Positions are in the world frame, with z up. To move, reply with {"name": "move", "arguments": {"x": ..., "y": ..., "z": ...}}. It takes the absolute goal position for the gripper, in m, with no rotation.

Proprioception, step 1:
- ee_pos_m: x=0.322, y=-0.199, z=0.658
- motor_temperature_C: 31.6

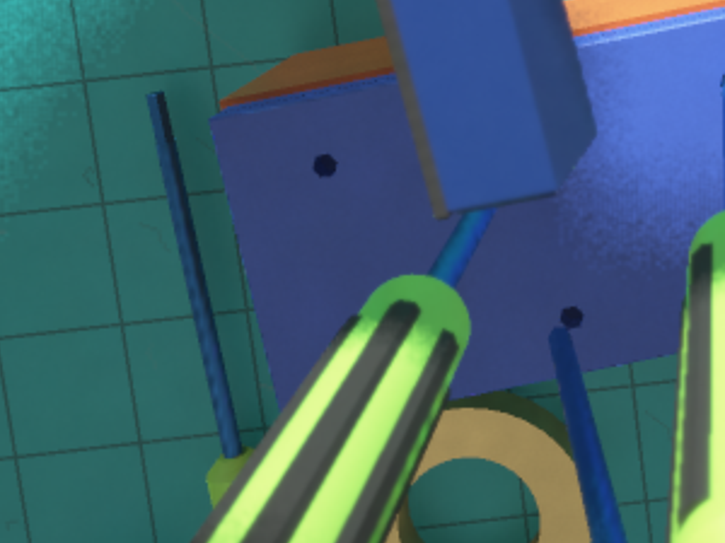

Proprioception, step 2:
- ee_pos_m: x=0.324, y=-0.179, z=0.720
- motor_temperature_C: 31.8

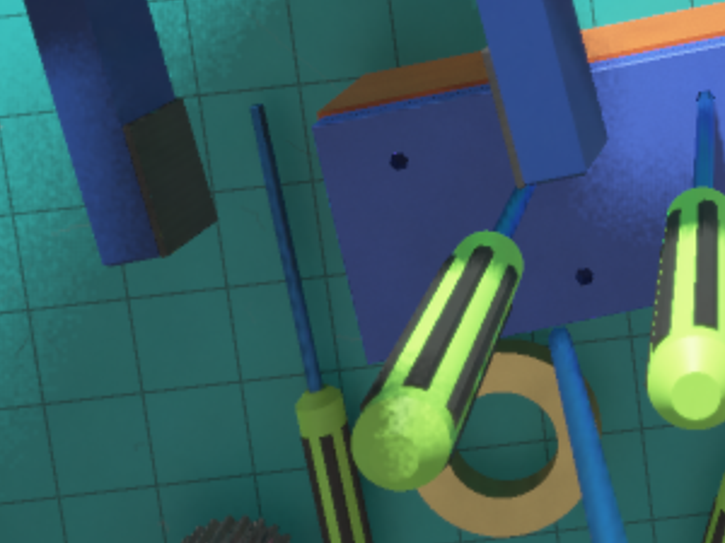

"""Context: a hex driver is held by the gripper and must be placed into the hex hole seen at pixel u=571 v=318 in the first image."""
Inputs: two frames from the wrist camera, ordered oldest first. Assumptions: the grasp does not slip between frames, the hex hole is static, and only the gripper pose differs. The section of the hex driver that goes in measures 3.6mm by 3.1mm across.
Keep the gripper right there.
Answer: {"name": "move", "arguments": {"x": 0.324, "y": -0.179, "z": 0.720}}
